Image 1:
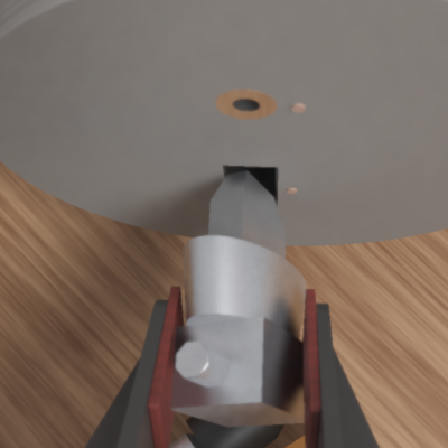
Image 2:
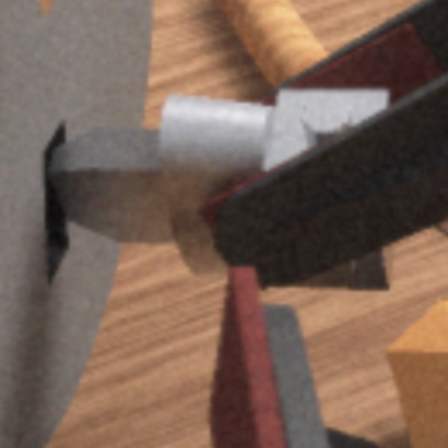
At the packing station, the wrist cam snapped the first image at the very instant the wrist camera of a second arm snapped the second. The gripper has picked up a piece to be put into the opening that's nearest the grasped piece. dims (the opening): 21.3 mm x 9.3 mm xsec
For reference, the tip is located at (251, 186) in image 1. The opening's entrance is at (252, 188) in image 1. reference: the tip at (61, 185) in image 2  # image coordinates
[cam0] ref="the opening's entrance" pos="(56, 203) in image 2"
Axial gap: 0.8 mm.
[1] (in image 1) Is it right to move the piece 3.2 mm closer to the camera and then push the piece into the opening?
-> Not yet. That move goes the wrong way. Tilt the piece's rear end 6 deg farther from the camera, pivoting on its tip. Twist it 25 deg clockwise, as seen from its rear end. Shift the piece 3.2 mm farther from the camera. Then guide it straight in.
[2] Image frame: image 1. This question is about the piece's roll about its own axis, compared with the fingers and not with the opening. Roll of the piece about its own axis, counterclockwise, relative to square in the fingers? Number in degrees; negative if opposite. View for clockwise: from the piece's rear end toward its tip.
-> 25
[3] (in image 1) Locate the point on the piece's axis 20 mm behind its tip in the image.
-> (247, 282)
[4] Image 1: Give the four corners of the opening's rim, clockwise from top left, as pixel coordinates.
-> (225, 166), (275, 168), (274, 207), (231, 206)
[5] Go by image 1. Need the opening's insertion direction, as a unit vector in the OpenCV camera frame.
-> [0.03, -0.97, 0.24]
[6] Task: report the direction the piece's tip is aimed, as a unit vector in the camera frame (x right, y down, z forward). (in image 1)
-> [0.02, -0.94, 0.35]
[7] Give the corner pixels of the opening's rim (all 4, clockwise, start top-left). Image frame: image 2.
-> (63, 121), (67, 248), (48, 283), (43, 154)
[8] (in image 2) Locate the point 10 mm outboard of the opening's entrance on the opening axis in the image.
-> (125, 212)
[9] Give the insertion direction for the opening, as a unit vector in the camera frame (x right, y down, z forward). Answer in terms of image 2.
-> [-0.95, -0.13, 0.30]
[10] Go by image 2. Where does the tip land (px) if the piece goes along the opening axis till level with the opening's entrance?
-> (55, 184)
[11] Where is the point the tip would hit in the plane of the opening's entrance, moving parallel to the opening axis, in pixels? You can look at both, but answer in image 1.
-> (251, 182)
